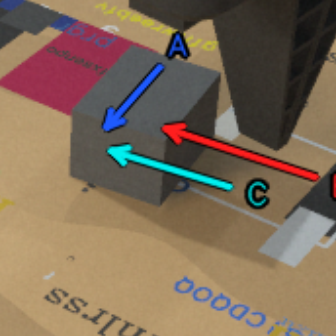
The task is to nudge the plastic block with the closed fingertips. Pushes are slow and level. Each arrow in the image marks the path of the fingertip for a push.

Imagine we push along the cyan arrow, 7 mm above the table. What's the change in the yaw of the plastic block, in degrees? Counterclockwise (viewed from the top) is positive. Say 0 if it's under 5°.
-46

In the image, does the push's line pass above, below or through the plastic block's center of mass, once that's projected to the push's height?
Below it

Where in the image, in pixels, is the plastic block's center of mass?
(145, 123)

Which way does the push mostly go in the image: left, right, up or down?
left
